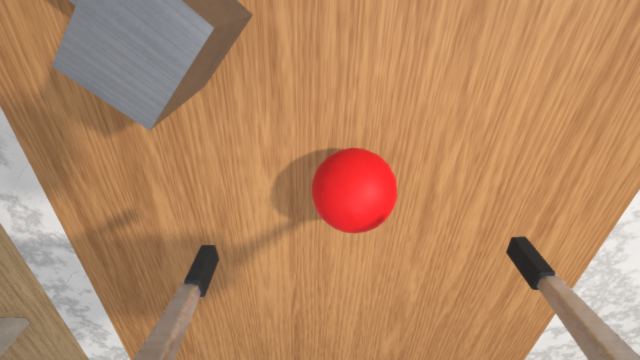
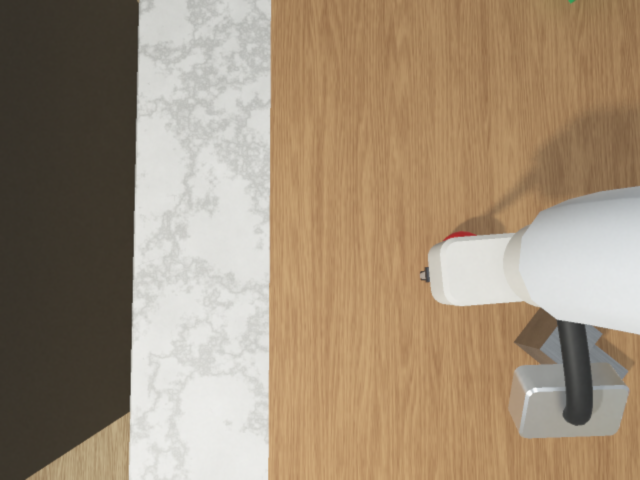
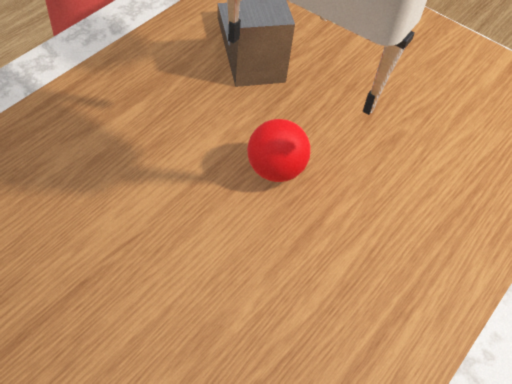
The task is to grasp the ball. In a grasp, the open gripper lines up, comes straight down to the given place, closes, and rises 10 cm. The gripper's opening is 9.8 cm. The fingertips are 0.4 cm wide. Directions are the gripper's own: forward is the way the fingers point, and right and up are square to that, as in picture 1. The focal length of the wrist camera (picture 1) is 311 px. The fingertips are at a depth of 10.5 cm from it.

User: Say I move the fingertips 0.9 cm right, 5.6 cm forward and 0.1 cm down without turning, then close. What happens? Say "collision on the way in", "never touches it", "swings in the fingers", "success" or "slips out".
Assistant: slips out
